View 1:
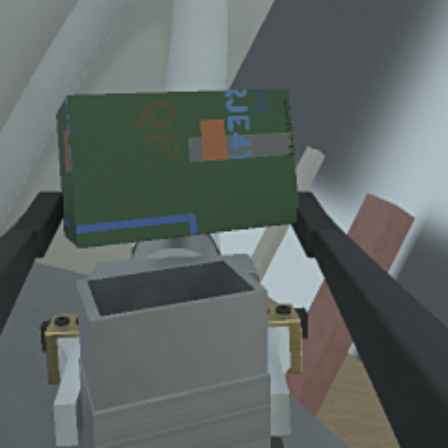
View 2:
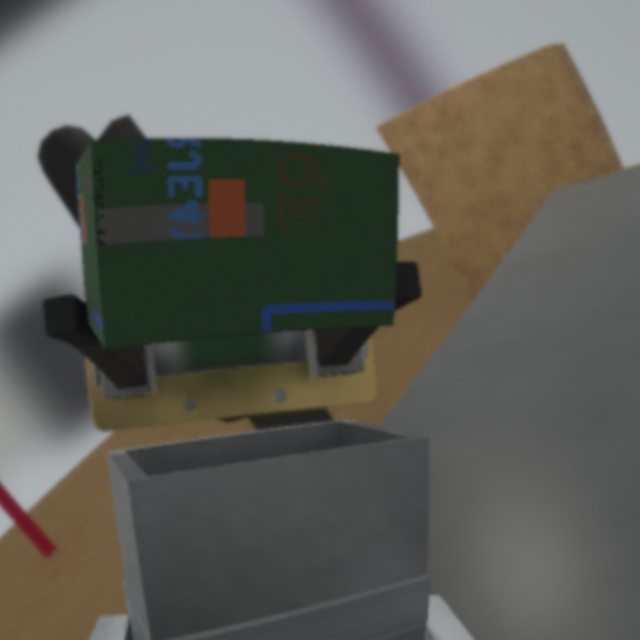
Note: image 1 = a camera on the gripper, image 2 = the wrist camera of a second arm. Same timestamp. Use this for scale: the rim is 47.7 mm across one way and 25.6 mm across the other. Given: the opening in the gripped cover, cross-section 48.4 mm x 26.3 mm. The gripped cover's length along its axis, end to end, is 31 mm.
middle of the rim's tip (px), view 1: (168, 285)
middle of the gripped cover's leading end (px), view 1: (176, 230)
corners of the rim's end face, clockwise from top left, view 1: (75, 280), (229, 257), (268, 290), (89, 321)
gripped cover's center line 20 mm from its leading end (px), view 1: (170, 147)
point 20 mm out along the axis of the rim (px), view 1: (166, 215)
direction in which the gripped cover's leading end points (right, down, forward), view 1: [0.08, 0.99, -0.06]
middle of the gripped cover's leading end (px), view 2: (233, 319)
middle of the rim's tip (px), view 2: (262, 443)
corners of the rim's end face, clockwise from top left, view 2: (106, 451), (349, 419), (429, 437), (127, 482)
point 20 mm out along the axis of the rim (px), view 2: (253, 319)
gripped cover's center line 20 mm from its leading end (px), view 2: (231, 211)
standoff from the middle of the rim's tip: 20.9 mm
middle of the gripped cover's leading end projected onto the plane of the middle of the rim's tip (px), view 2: (242, 430)
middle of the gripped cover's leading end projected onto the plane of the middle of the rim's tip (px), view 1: (179, 311)
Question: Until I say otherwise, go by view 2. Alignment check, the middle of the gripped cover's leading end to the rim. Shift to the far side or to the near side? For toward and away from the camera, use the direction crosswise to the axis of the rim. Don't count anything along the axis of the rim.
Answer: near side
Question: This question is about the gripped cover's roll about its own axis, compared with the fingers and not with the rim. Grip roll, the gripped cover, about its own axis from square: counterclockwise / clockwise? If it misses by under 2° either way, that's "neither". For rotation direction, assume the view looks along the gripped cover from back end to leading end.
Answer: counterclockwise
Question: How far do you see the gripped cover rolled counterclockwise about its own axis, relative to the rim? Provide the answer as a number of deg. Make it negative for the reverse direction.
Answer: 0
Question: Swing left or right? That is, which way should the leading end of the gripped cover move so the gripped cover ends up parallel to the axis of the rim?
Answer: right
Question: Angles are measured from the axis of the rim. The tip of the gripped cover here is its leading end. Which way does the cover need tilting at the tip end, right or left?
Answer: Right
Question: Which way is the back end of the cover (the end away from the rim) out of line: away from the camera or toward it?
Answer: Toward it
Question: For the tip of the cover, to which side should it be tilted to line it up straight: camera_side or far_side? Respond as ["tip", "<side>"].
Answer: ["tip", "camera_side"]
